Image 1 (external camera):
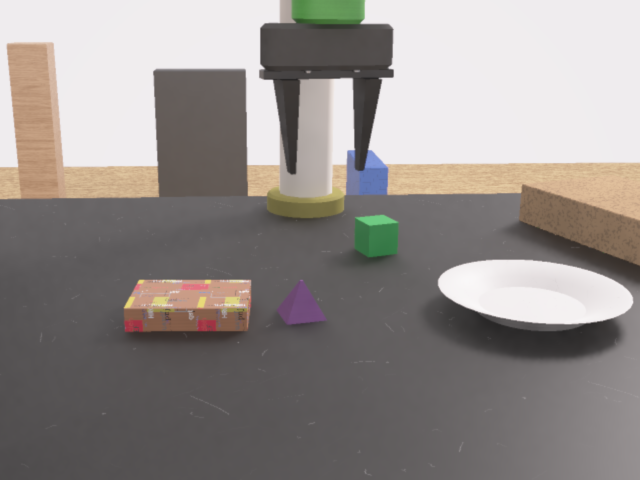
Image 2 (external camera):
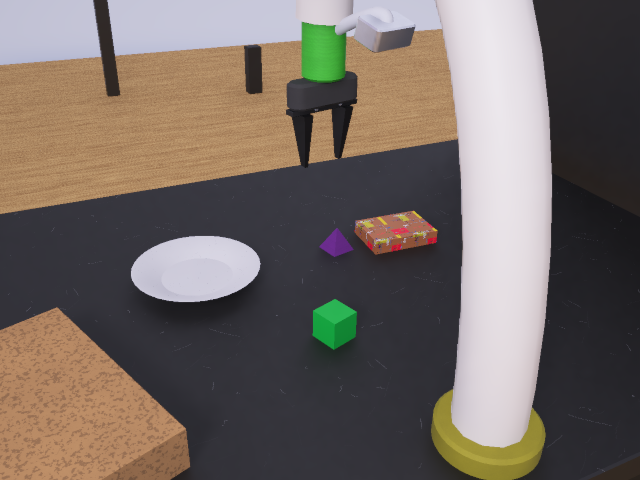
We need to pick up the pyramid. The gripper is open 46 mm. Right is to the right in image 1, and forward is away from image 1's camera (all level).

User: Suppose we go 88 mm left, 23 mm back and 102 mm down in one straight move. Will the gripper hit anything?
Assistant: Yes.
